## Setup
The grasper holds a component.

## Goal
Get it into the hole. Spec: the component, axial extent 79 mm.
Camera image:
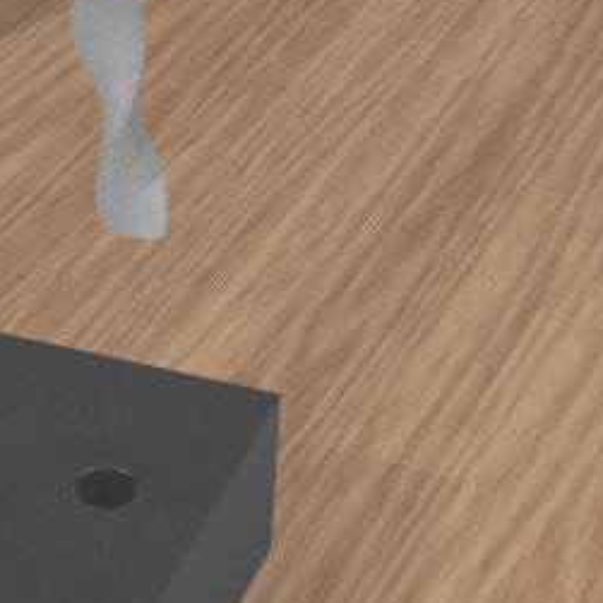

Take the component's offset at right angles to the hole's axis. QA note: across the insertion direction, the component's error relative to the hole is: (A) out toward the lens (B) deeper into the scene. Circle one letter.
A

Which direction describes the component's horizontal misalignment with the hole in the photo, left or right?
Right

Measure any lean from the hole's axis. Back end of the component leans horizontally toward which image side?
Left

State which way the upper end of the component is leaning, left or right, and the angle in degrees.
Left, 8 degrees
